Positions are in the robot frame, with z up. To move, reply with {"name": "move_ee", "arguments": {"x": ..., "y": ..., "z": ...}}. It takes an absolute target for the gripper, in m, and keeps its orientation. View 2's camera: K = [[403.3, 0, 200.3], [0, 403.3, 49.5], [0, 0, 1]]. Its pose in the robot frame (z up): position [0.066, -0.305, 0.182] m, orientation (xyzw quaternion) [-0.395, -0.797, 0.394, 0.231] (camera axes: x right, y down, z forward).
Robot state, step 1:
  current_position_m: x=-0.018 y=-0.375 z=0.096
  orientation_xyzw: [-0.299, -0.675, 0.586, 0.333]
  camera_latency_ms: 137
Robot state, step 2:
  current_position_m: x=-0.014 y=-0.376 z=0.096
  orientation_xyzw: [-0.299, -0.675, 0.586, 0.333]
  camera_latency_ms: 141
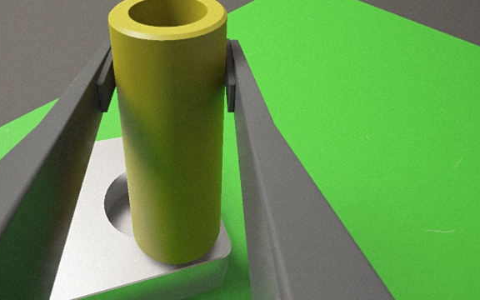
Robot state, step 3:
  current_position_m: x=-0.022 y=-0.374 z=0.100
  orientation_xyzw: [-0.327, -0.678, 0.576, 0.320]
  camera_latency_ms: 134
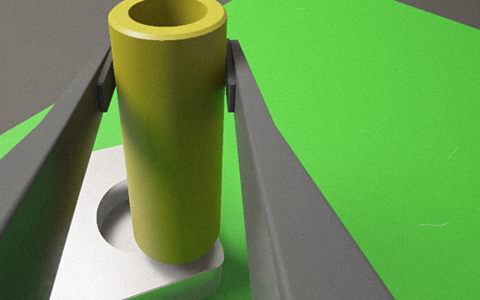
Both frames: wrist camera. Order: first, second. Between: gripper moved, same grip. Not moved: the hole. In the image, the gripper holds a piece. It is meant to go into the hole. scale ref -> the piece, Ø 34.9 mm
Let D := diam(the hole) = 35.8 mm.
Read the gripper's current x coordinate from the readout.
-0.022
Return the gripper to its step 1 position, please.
{"name": "move_ee", "arguments": {"x": -0.018, "y": -0.375, "z": 0.096}}
